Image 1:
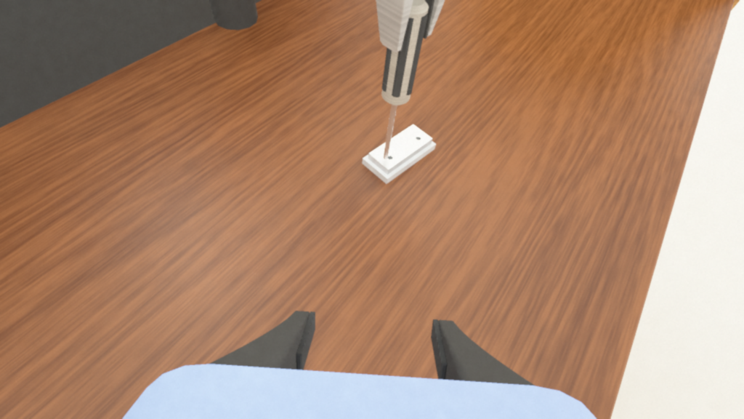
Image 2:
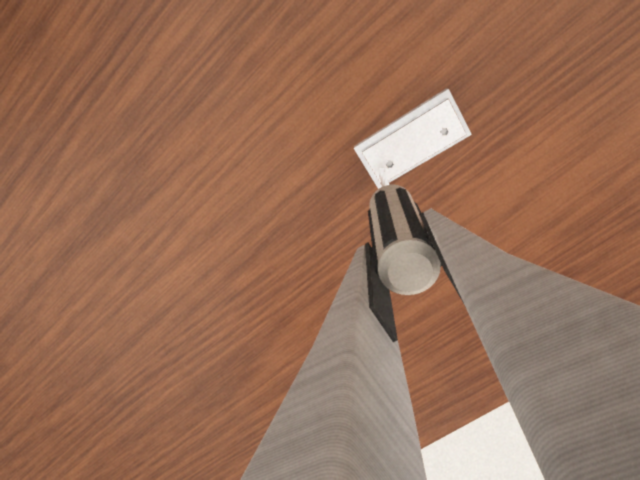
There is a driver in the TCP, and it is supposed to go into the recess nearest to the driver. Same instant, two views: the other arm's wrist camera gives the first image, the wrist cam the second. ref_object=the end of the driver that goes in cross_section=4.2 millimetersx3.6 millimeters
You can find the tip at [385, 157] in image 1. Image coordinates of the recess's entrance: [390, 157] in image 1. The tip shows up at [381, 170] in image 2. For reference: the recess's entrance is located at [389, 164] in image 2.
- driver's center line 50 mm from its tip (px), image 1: [393, 111]
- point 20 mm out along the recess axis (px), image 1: [393, 140]
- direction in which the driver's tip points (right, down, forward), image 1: [-0.08, 0.56, 0.82]
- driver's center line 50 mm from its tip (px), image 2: [388, 195]
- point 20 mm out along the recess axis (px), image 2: [392, 172]
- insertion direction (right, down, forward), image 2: [0.07, -0.40, 0.91]
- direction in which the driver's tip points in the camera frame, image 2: [0.07, -0.40, 0.91]
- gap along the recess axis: 3 mm
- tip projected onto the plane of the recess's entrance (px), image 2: [380, 169]
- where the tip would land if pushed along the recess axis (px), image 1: [385, 160]
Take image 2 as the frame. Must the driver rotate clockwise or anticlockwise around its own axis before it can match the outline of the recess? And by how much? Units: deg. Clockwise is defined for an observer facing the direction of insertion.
Can't tell exactly from this view: probably between 24.0° clockwise and 11.0° anticlockwise. I'd look again from closer, or from another side.
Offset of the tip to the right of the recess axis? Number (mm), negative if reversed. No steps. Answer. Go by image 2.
-5
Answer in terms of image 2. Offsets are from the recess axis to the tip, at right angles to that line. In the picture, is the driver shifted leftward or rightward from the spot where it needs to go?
It's shifted leftward.
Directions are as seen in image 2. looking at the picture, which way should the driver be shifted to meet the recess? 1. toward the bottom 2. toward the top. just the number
2
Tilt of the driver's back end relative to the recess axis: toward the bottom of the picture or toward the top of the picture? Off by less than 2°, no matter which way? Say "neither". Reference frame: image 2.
neither
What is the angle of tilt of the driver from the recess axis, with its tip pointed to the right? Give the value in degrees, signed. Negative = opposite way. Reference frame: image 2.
-0.2
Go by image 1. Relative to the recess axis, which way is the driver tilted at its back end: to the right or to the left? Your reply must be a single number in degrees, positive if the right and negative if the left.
+0.3
